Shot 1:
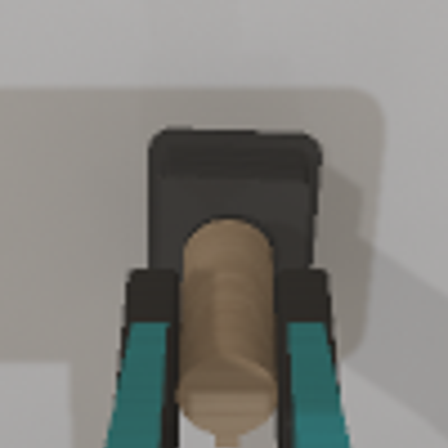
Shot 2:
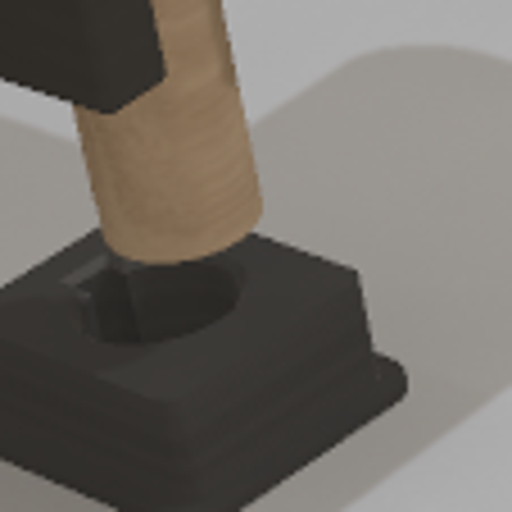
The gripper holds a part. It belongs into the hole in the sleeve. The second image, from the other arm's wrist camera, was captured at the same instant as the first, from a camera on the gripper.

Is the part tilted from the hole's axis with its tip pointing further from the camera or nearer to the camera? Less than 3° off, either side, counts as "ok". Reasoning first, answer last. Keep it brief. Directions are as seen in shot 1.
If it were straight, the part would be seen about 33° from end-on
It's seen about 32° from end-on
Its tail end leans 33 - 32 = 1° nearer to the camera, so its tip points further from the camera
=> ok
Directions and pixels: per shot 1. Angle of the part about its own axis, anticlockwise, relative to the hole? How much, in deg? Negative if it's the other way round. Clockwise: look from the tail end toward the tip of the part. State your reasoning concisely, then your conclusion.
Across its tip, its midline runs from (184, 258) to (271, 258)
Matched to the hole, that would run from (184, 257) to (271, 259)
So it's rolled about 2° anticlockwise
=> 2
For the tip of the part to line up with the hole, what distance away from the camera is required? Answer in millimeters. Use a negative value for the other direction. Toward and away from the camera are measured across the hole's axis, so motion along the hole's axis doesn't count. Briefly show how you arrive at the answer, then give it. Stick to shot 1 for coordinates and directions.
Shot 1: tip at (227, 258), hole at (231, 254)
Shot 2: tip at (183, 219), hole at (158, 296)
Let g be the gap along the axis, d the offset away from shot 1's camera, and s the offset to the right in shot 1
s ≈ -0.5 mm
In shot 1 it looks 0.5 mm out along the axis: 0.55 g + 0.84 d = 0.5
In shot 2 it looks 5.0 mm out along the axis: 0.87 g + 0.39 d - 0.3 s = 5.0
Solving: g = 7.5 mm, d = -4.3 mm
=> 4.3
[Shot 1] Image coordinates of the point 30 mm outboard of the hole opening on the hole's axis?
(229, 387)
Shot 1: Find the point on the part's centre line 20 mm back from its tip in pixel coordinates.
(227, 344)
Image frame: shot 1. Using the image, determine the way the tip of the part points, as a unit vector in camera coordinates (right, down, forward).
[0.03, -0.61, 0.79]
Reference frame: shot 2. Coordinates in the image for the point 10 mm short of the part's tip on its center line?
(157, 99)
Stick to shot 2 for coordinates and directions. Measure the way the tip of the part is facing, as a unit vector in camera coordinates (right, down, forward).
[0.13, 0.81, 0.58]
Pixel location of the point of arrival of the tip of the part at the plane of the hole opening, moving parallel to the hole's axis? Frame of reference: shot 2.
(203, 307)
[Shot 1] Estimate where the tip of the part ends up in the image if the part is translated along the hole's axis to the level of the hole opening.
(228, 228)
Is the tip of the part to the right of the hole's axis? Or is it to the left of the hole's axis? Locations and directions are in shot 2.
right
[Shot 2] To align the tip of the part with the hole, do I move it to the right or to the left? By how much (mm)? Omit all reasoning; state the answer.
3.0 mm left
